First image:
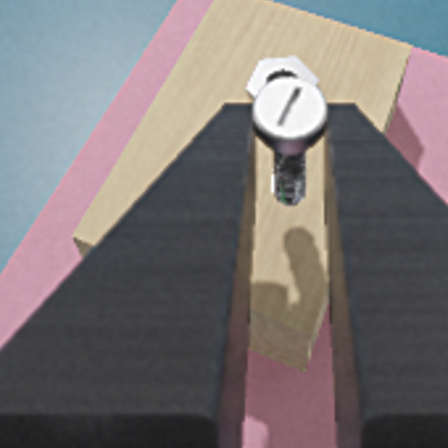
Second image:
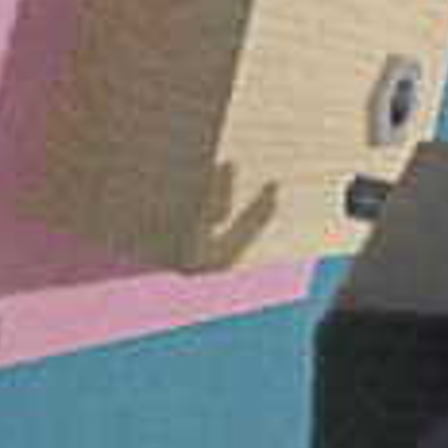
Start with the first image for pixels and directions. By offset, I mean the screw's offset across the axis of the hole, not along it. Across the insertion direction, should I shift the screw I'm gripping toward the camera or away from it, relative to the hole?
I should shift it away from the camera.
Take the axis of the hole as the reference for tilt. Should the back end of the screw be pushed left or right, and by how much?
Right, 2.1°
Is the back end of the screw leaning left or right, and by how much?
Left, 2.1°
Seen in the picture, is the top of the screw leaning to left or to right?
left
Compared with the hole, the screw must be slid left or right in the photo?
Left
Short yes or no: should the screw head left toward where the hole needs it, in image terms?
Yes
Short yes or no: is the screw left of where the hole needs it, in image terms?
No
